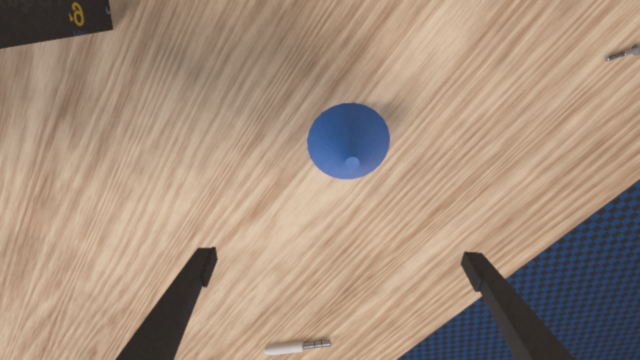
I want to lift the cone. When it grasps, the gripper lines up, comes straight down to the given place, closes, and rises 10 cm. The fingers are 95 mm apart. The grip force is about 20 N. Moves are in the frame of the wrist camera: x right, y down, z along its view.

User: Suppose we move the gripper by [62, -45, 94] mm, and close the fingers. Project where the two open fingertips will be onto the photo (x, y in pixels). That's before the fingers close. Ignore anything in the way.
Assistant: [353, 155] and [493, 158]

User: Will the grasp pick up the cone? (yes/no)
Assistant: no
